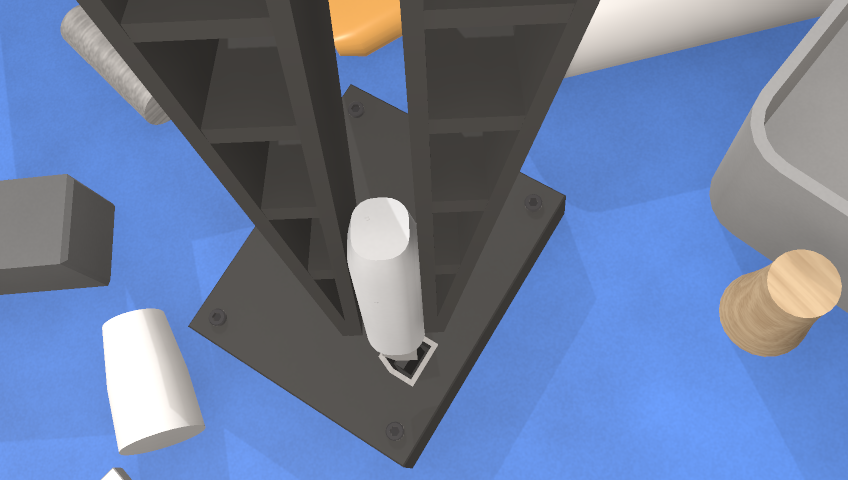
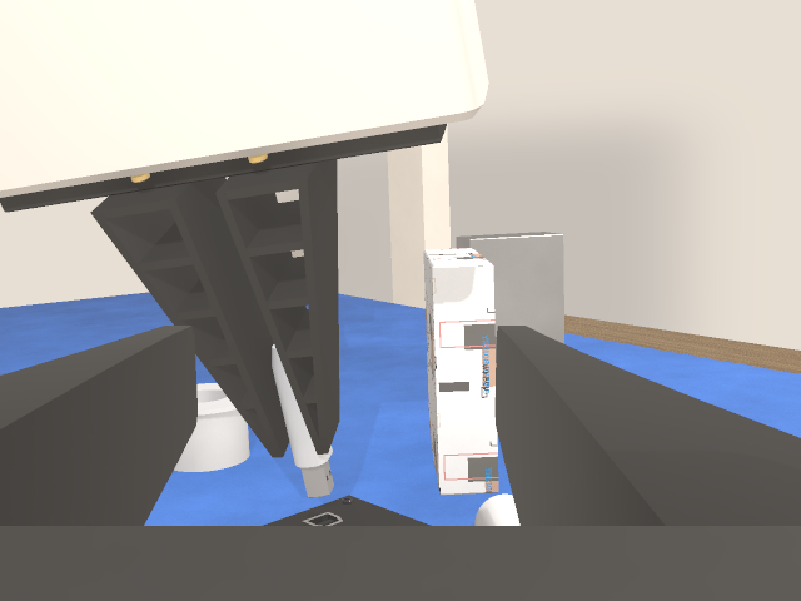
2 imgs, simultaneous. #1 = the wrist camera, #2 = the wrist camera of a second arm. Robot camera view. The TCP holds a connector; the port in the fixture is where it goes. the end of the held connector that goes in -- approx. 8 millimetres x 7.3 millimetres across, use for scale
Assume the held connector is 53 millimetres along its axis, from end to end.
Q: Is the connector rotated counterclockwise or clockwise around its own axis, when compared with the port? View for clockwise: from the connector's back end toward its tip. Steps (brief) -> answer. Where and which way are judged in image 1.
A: Across its tip, its midline runs from (382, 343) to (416, 342)
Matched to the port, that would run from (385, 334) to (414, 351)
So it's rolled about 35° counterclockwise
Answer: Counterclockwise

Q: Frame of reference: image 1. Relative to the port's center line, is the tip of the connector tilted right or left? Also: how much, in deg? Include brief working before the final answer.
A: Tip at (399, 342)
50 mm back along its center line: (381, 237)
If it were straight, that would be at (346, 290)
The difference has a component of 32.2 px right
At about 6.3 px/mm, that's 32.2 / 6.3 = 5.1 mm
Its back end leans asin(5.1 / 50) = 6° that way, so its tip points left
Answer: Left, 6°

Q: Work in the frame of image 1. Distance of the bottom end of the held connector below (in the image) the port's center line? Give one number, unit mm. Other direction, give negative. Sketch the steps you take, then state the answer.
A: Tip at (399, 342), port at (406, 353)
Gap along the axis ≈ 10.4 mm
Pushed straight in, it lands at (407, 350)
Its miss has a component of 3.4 px up in the image
Scale that way ≈ 4.45 px/mm
Offset = 3.4 / 4.45 = 0.8 mm
Answer: -0.8

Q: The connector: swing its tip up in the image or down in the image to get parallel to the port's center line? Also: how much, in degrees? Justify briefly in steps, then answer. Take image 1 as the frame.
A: Tip at (399, 342)
50 mm back along its center line: (381, 237)
If it were straight, that would be at (346, 290)
The difference has a component of 53.6 px up in the image
At about 6.21 px/mm, that's 53.6 / 6.21 = 8.6 mm
Its back end leans asin(8.6 / 50) = 10° that way, so its tip points down in the image
Answer: Up, 10°

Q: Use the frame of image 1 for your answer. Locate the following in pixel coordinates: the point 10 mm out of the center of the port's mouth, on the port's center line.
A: (399, 346)

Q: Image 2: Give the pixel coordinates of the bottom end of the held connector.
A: (321, 491)

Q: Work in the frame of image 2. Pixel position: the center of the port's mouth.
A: (324, 520)

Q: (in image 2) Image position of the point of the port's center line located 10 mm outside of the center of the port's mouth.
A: (323, 491)

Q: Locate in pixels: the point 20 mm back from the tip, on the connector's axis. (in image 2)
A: (309, 436)

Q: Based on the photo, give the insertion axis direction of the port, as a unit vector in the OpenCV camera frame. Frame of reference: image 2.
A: [0.04, 0.99, 0.14]

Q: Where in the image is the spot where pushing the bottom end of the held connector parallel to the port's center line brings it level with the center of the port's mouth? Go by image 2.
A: (323, 521)
